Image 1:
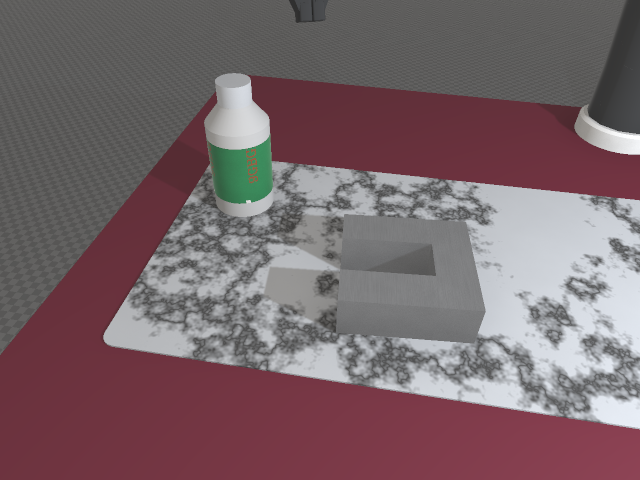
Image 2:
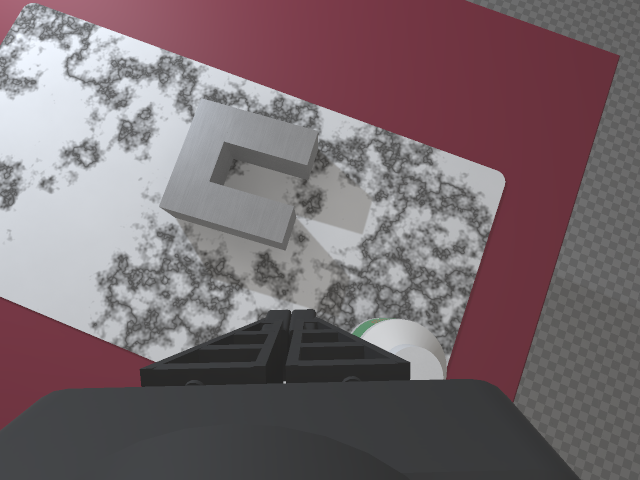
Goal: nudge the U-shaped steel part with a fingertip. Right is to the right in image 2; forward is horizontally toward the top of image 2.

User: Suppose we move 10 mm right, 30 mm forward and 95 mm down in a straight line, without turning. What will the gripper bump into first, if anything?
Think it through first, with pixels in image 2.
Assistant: Path of the gripper's tip: (292, 333) to (318, 276)
Height above the table: 165 mm to 70 mm
Nothing is in the way.
Answer: Nothing
